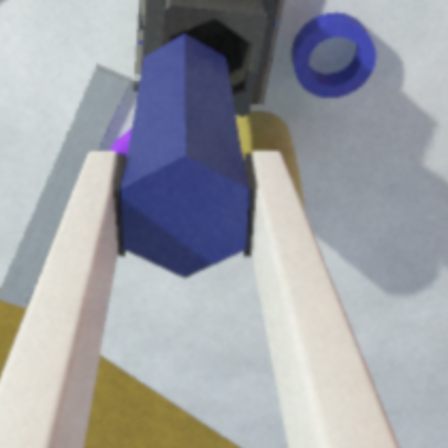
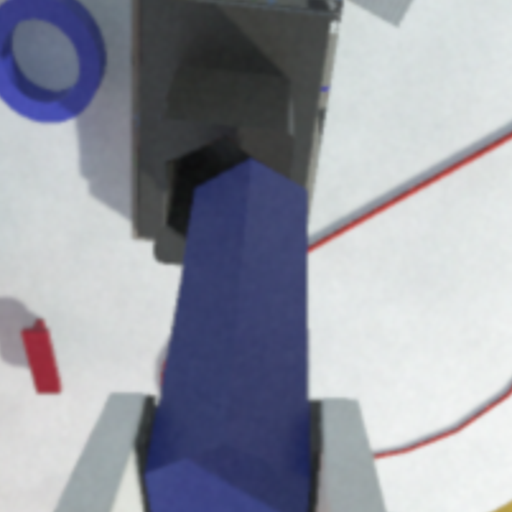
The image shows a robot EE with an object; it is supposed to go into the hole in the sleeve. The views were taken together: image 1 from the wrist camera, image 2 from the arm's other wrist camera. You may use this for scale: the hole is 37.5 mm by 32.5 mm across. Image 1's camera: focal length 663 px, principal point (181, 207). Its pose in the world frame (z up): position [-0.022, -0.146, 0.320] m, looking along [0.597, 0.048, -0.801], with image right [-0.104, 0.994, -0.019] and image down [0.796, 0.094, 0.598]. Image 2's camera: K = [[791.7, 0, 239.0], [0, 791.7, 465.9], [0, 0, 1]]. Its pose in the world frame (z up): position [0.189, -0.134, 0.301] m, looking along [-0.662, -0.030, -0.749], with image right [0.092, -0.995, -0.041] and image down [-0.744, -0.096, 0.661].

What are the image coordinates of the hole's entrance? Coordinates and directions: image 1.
(209, 64)
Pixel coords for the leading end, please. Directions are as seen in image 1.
(184, 80)
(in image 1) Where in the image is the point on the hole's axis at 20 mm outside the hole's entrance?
(210, 86)
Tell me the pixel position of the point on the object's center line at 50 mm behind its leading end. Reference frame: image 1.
(184, 131)
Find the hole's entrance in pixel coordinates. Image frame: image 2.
(220, 201)
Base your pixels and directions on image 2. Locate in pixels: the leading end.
(251, 218)
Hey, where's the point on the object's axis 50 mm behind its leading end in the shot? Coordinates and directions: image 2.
(242, 328)
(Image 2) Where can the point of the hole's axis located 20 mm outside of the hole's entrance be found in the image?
(215, 231)
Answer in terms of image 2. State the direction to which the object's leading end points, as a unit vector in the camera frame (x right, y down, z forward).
[0.05, -0.75, 0.66]
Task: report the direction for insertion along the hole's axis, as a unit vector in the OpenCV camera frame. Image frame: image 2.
[0.04, -0.66, 0.75]
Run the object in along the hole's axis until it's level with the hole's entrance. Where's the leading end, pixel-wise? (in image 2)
(253, 199)
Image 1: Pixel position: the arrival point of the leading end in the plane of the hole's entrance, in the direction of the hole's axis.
(185, 65)
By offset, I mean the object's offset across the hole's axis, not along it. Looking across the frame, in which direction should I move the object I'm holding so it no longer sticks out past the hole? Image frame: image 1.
To the right.
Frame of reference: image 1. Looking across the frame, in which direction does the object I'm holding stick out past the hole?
To the left.
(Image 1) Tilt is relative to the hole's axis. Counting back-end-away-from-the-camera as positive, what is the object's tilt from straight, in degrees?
-7 degrees
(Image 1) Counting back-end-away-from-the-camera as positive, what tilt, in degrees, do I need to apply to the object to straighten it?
7 degrees
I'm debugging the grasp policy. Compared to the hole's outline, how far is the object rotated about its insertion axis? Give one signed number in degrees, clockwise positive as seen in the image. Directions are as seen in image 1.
-6°
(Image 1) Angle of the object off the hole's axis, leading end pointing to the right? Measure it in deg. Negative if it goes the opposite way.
-1
